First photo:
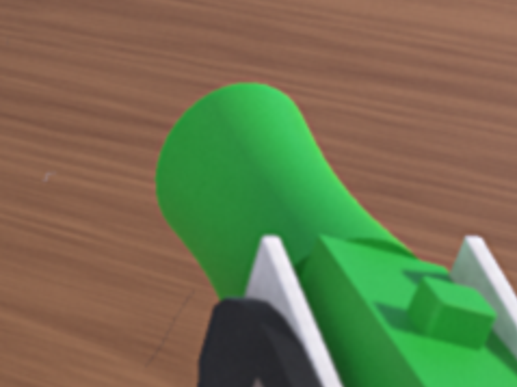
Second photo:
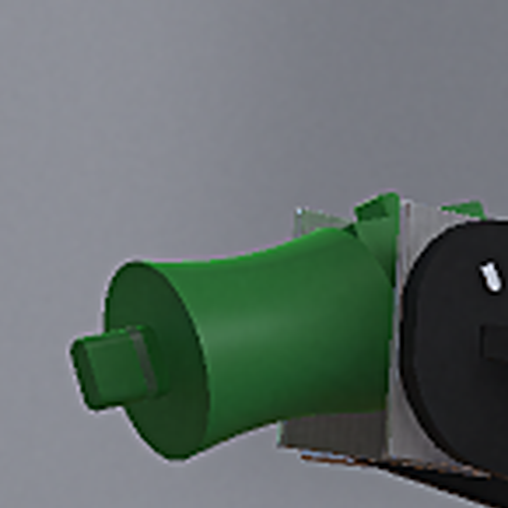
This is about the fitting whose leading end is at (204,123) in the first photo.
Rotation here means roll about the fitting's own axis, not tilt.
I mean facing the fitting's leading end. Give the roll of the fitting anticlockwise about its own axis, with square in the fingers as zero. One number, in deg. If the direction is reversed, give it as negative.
+16

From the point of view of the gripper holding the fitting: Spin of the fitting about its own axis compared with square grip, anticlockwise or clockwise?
clockwise

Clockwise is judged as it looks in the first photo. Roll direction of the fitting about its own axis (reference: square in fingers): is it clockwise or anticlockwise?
clockwise

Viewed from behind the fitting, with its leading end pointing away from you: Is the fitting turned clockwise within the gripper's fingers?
yes

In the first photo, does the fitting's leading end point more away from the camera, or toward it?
away
